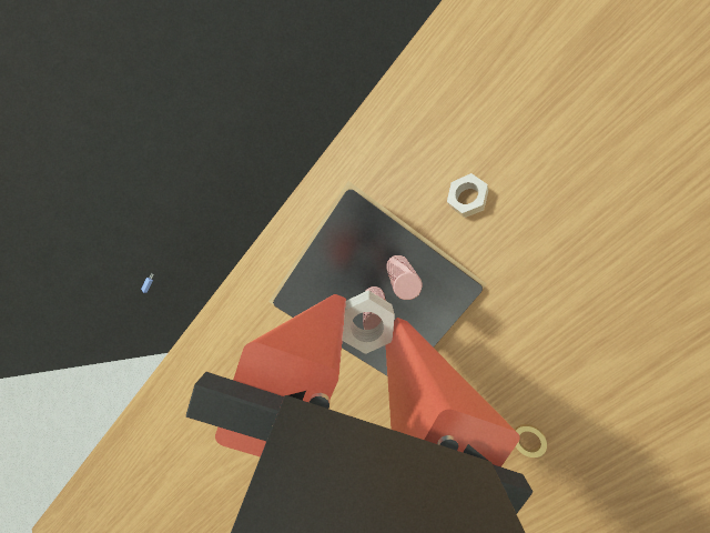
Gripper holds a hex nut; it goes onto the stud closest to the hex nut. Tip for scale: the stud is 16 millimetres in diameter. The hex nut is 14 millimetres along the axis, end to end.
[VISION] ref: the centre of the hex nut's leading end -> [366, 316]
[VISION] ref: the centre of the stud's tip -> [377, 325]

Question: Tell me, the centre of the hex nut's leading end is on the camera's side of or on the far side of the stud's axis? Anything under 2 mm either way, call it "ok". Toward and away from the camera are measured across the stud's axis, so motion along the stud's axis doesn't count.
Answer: Camera's side
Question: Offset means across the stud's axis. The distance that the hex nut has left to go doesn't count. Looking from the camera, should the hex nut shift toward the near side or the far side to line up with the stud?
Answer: Far side
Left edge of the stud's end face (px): [364, 326]
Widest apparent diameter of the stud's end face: 26 px
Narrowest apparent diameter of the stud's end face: 23 px
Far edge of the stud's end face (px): [378, 337]
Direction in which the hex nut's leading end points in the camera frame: [-0.01, -0.28, 0.96]
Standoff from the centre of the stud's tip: 4 mm
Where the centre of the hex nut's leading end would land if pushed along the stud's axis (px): [366, 312]
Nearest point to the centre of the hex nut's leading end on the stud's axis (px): [377, 329]
